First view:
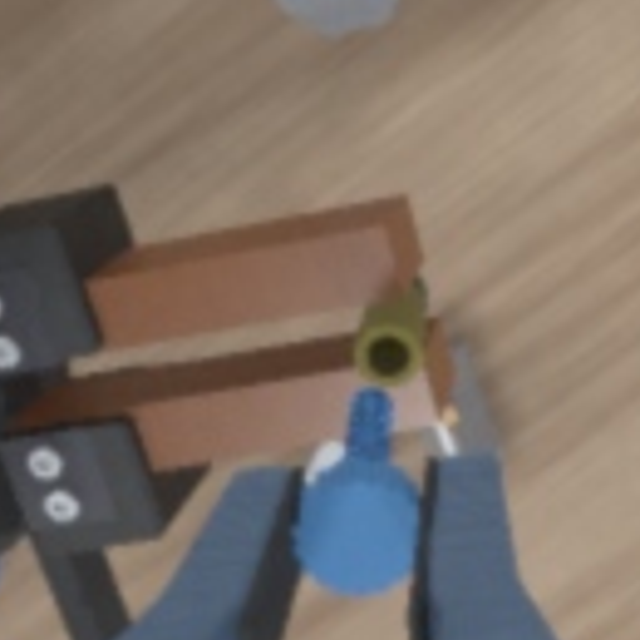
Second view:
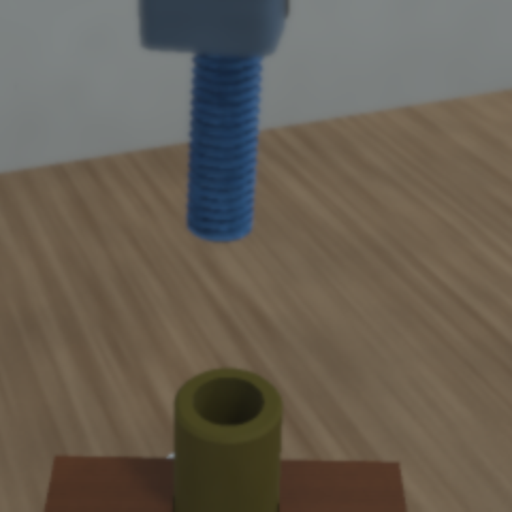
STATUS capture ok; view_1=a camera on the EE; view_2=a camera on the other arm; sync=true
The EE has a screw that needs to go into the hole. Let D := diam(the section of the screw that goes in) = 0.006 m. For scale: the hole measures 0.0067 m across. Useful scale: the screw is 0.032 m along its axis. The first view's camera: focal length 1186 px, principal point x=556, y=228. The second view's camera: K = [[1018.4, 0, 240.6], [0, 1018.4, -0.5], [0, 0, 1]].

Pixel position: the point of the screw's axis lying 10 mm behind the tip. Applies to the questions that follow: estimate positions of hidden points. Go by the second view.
x=224, y=120
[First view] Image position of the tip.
x=371, y=405
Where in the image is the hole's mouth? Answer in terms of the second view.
x=228, y=400
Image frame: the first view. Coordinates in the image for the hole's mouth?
x=388, y=356
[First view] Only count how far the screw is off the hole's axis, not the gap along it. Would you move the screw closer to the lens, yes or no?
No
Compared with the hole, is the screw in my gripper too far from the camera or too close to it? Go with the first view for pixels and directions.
It's too close to the camera.
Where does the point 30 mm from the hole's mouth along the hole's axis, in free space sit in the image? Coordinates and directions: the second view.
x=234, y=106
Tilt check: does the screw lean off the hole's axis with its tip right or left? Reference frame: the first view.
left
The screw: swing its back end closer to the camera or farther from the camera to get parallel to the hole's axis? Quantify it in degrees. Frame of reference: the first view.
closer, 1 degree
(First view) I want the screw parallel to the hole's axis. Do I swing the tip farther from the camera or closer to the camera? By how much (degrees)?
farther, 1 degree
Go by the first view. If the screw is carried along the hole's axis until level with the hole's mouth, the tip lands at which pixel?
x=381, y=351
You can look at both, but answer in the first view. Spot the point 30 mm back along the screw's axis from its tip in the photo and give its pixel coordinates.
x=361, y=528
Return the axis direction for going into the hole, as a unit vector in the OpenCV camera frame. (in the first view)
[-0.07, -0.29, 0.96]
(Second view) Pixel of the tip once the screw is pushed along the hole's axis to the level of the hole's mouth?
x=216, y=406
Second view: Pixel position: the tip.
x=219, y=226
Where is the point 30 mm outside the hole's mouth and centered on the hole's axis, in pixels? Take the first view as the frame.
x=373, y=450
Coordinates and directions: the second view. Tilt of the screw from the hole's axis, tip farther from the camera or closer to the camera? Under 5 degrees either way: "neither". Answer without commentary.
neither
